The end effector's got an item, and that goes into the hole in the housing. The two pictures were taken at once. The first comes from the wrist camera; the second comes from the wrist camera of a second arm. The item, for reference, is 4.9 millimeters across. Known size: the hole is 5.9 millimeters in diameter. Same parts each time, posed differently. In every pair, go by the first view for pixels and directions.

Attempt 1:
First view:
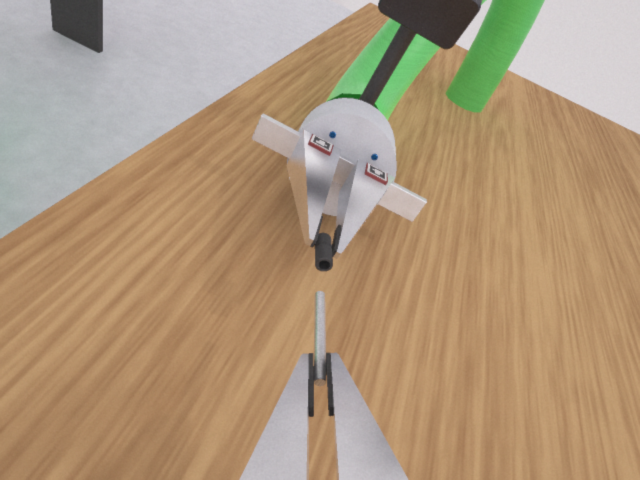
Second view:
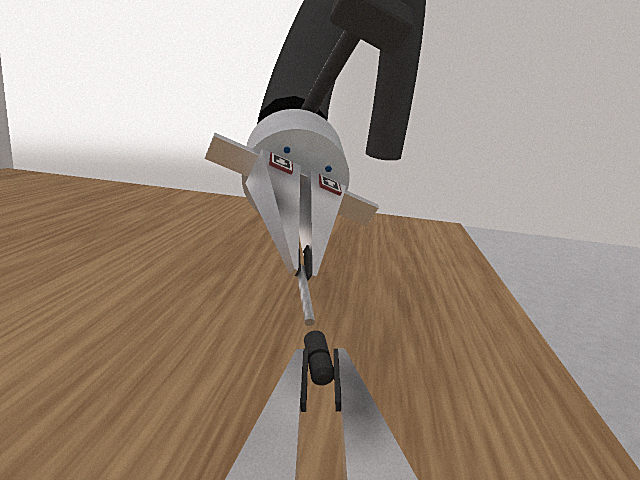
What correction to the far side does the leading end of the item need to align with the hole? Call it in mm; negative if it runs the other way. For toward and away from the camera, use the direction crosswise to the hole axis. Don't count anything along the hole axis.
-3.7
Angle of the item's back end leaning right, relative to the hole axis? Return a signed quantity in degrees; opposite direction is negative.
-1
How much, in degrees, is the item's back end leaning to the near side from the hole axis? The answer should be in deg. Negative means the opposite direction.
+2
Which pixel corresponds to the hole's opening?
[324, 265]
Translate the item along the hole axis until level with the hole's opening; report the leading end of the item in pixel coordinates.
[319, 271]
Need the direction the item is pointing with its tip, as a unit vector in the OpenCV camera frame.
[0.00, -0.56, 0.83]

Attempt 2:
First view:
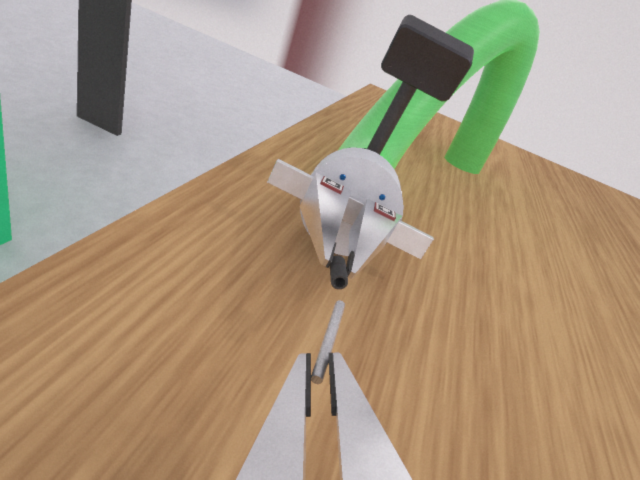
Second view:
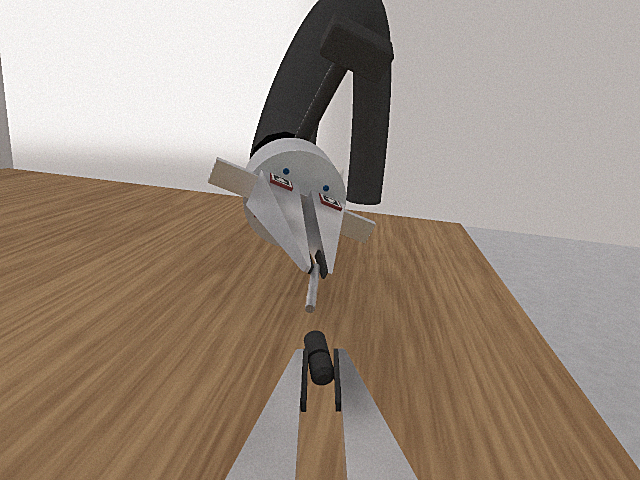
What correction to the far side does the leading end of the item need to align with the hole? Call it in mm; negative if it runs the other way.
+0.8
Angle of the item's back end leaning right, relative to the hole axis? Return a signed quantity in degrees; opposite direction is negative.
-14
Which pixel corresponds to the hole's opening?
[339, 282]
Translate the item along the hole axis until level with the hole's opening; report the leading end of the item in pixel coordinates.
[337, 281]
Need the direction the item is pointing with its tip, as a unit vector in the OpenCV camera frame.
[0.22, -0.43, 0.87]

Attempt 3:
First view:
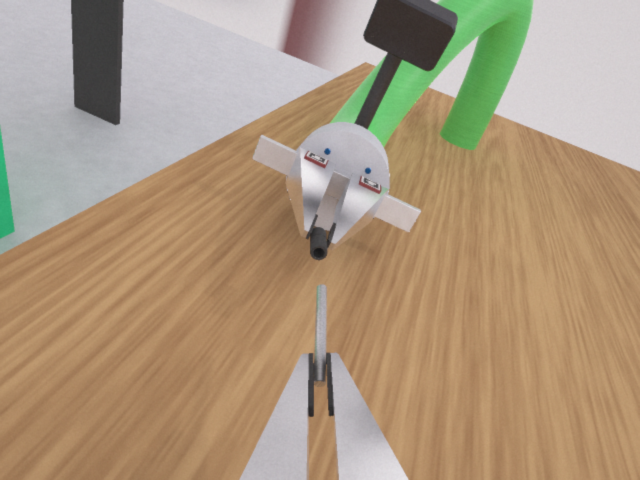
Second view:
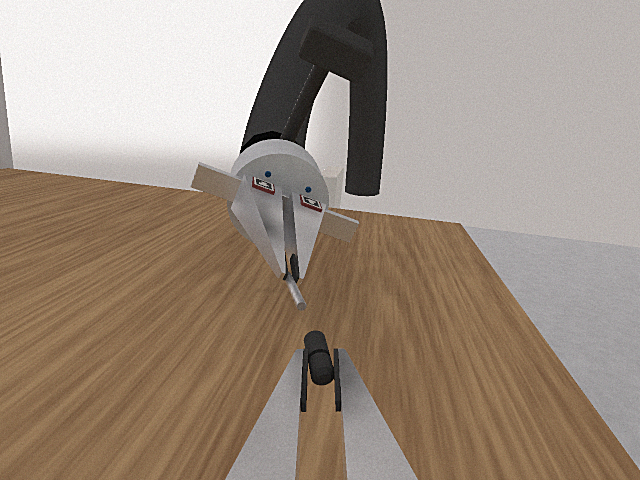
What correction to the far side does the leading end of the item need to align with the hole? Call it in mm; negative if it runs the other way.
-3.1
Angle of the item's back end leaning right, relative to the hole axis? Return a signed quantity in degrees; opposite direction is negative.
-3
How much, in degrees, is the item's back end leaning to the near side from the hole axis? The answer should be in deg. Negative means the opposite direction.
-13
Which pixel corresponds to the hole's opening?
[318, 253]
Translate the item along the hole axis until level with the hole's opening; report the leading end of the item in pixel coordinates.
[320, 258]
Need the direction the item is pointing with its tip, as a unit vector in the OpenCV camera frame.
[0.02, -0.65, 0.76]

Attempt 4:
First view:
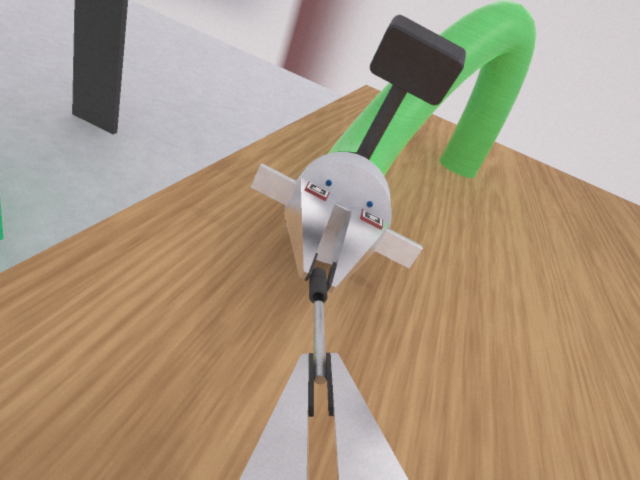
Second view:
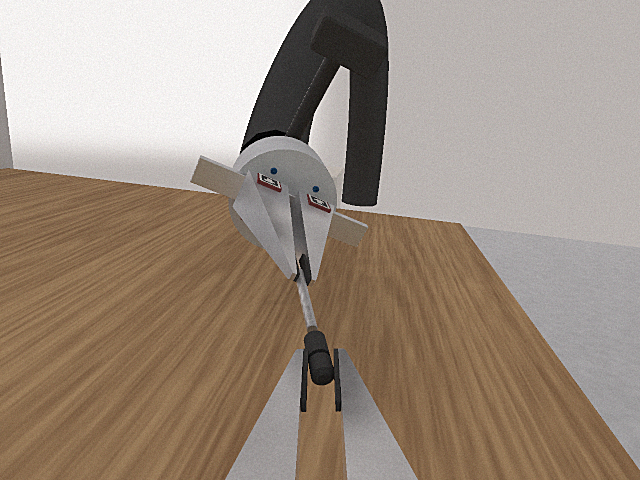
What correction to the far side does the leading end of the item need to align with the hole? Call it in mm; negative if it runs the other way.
0.0
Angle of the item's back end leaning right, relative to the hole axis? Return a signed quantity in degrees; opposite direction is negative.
0
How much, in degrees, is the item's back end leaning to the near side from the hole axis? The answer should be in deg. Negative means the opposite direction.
0
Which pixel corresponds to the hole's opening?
[318, 297]
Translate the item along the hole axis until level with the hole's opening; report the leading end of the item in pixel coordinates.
[318, 297]
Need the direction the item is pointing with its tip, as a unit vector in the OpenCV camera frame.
[-0.02, -0.43, 0.90]
